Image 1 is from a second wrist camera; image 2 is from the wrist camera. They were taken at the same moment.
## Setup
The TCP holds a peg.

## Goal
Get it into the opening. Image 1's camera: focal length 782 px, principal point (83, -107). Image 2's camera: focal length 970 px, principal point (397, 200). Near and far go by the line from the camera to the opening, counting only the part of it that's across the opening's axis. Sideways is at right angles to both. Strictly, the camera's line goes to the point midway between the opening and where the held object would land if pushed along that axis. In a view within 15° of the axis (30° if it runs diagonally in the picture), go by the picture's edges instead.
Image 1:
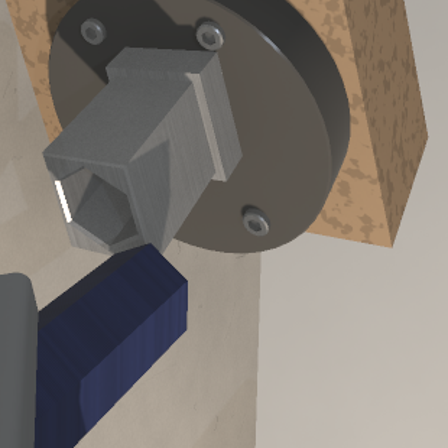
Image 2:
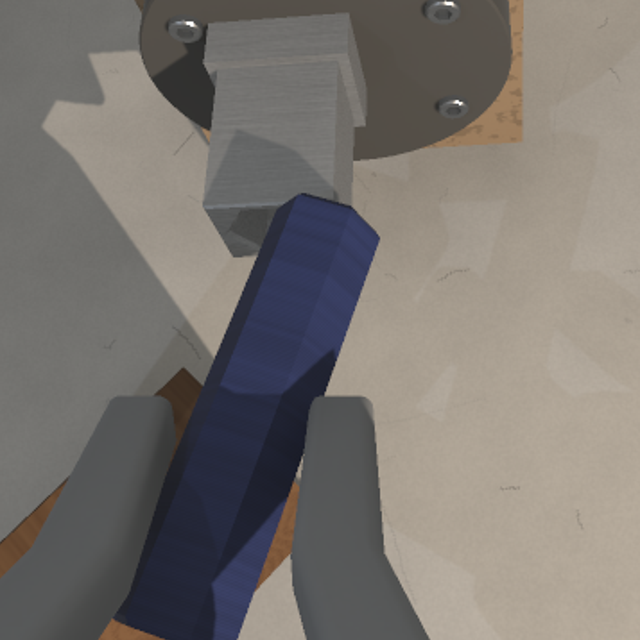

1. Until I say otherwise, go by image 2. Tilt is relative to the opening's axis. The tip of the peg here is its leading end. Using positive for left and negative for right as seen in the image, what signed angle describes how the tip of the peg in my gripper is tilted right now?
-17°

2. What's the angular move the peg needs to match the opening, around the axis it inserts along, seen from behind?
6 degrees counterclockwise

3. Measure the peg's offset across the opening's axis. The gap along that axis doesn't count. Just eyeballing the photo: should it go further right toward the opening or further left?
It should go further left.

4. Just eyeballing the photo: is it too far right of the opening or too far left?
It's too far right.

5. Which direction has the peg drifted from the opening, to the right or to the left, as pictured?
It has drifted to the right.

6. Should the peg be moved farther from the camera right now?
Yes

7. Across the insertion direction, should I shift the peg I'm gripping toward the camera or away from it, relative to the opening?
I should shift it away from the camera.

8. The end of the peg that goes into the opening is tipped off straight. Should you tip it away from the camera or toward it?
away
